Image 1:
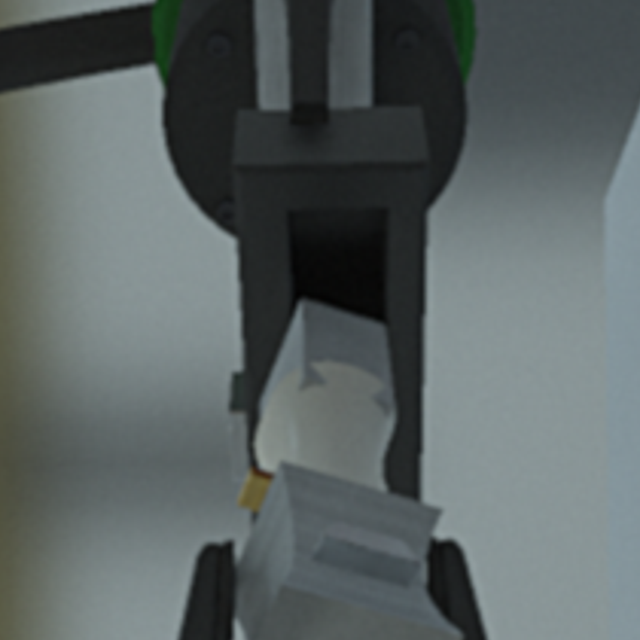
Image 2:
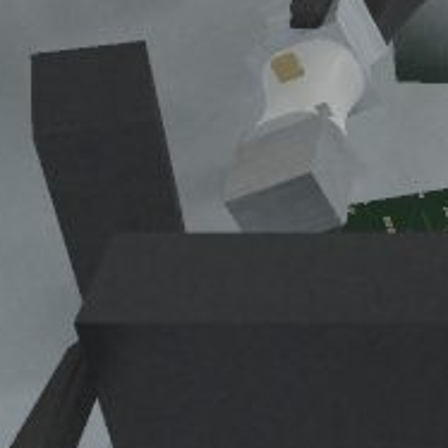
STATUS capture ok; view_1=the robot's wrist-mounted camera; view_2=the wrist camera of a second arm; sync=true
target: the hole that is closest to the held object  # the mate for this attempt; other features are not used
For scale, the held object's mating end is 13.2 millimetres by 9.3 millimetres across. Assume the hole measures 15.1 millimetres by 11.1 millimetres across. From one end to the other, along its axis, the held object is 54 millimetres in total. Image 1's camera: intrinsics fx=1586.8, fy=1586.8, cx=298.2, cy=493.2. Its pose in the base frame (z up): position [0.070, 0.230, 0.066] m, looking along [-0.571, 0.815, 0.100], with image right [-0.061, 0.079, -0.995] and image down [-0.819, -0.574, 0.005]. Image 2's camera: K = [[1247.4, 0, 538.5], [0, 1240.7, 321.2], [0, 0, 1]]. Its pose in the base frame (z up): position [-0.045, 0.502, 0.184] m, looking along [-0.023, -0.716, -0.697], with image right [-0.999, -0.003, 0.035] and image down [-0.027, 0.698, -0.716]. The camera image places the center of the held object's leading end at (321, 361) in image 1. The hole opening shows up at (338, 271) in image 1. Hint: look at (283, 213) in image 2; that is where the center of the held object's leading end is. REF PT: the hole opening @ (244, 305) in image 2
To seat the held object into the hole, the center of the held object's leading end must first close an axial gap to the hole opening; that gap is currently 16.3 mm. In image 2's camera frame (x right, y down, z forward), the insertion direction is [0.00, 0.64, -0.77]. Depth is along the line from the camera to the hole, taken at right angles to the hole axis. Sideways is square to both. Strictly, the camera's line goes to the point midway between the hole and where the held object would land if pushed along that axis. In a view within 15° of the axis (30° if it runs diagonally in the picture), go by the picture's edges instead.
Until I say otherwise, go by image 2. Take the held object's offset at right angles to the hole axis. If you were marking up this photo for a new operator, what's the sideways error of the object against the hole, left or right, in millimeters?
Right, 1.6 mm

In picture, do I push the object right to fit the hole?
No

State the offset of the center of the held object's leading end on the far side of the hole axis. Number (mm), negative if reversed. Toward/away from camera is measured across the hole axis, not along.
-2.8

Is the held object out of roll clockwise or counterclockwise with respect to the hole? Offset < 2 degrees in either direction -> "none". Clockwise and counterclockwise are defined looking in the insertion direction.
clockwise

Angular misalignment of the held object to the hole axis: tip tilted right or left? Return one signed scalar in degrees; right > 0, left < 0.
1

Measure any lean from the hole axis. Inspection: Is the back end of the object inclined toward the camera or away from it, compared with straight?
The back end is inclined 2° away from the camera.

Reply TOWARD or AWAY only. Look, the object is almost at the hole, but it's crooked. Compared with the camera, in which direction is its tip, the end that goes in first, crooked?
TOWARD

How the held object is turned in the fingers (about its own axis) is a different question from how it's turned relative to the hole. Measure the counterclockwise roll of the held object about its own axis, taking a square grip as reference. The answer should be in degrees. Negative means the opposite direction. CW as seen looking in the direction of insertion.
-21
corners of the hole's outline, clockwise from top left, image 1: (288, 212), (387, 209), (387, 328), (292, 330)
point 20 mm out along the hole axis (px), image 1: (341, 359)
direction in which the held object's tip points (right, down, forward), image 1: [-0.01, -0.55, 0.84]
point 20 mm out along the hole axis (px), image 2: (271, 210)
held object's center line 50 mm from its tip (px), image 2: (323, 39)
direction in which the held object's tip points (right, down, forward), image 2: [0.03, 0.63, -0.78]
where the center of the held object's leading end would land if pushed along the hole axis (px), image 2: (262, 291)
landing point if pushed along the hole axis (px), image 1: (320, 291)

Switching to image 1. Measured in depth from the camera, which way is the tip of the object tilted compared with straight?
Away from the camera

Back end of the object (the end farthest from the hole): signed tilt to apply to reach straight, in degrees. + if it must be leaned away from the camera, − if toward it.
2°
